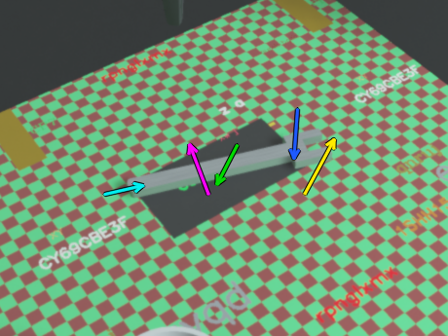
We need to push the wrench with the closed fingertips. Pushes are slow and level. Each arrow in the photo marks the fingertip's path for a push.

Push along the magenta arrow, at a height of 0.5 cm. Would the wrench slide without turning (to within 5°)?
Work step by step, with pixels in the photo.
The push goes from (208, 193) to (189, 145).
In the photo, it goes mostly up.
The center of mass is at (238, 163).
The push's line passes left of the center of mass.
Pushing up, left of the center of mass, turns it clockwise.
Answer: No.
